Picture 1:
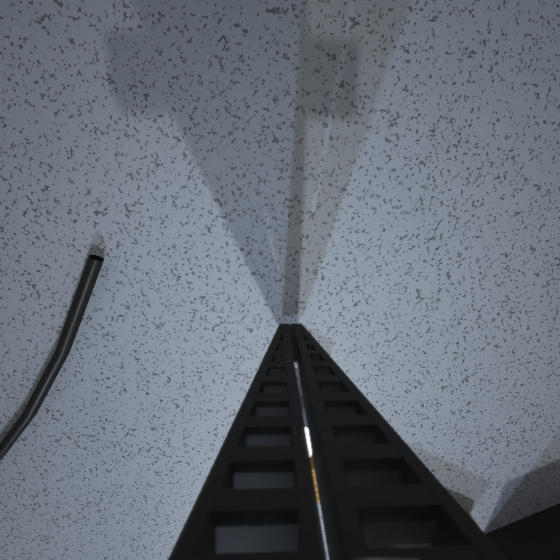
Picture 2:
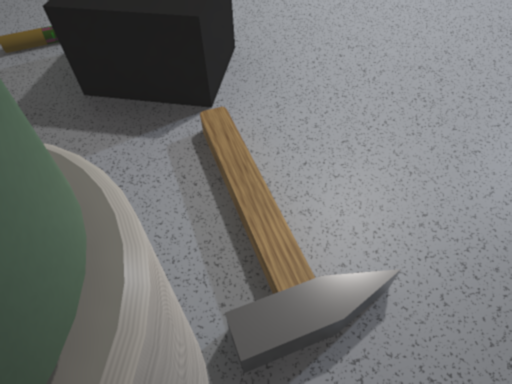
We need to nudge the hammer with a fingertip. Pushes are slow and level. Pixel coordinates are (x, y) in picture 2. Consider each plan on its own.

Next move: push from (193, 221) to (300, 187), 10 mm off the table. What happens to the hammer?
It slides, and turns clockwise by about 35° (seen from above).

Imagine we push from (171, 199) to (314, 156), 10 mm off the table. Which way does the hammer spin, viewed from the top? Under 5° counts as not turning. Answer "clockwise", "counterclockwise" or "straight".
clockwise

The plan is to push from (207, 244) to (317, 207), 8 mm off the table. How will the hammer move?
It slides, and turns clockwise by about 45° (seen from above).

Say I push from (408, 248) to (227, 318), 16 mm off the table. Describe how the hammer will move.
It slides, and turns counterclockwise by about 35° (seen from above).

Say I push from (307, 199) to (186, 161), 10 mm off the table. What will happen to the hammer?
It slides, and turns counterclockwise by about 20° (seen from above).

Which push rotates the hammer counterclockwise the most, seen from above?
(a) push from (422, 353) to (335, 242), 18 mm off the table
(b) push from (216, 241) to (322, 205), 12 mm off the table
(a)

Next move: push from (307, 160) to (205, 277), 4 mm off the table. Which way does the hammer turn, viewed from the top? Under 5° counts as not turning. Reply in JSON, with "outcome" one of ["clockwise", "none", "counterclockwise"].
{"outcome": "counterclockwise"}

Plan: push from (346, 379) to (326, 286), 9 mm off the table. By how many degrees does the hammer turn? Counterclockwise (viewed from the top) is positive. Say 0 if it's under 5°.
34
